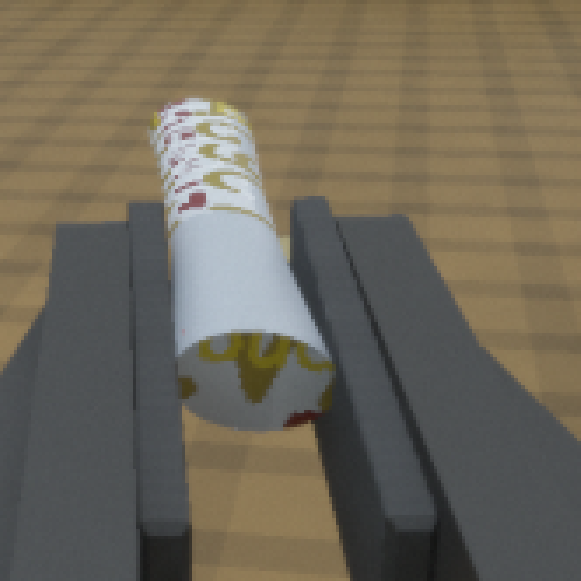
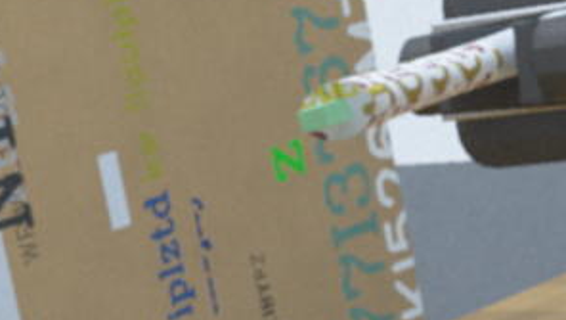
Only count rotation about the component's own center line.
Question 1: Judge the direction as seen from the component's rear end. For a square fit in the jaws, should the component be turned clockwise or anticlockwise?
Anticlockwise
